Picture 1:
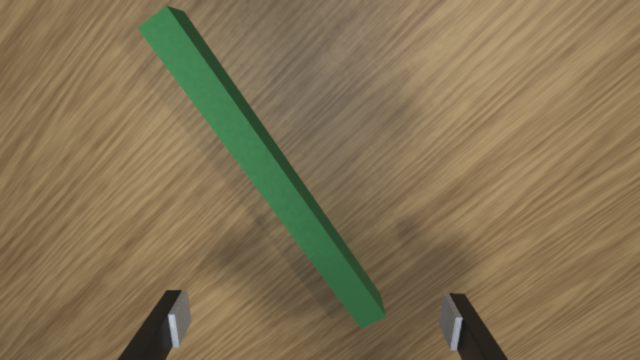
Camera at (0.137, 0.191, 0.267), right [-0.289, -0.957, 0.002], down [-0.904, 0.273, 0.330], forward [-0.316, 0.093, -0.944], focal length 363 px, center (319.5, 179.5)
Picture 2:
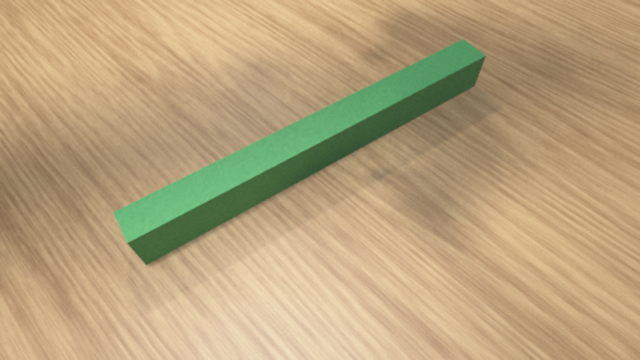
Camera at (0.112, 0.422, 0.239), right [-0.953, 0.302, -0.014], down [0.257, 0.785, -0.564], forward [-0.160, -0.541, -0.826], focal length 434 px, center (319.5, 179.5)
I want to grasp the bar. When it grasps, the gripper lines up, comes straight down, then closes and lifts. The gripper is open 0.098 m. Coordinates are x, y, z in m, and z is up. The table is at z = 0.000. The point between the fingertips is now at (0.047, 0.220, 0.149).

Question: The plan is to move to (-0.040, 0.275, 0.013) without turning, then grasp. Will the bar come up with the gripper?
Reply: No

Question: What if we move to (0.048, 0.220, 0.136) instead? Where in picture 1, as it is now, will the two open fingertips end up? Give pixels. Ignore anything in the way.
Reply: (199, 284) and (430, 287)

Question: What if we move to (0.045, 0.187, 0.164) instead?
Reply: (267, 317) and (548, 320)

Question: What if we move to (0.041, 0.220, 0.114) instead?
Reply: (219, 268) and (420, 270)

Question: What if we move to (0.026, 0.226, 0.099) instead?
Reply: (225, 280) and (406, 282)

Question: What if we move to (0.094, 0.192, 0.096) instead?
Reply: (241, 142) and (445, 145)

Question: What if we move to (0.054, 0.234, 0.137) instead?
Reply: (161, 282) and (394, 285)
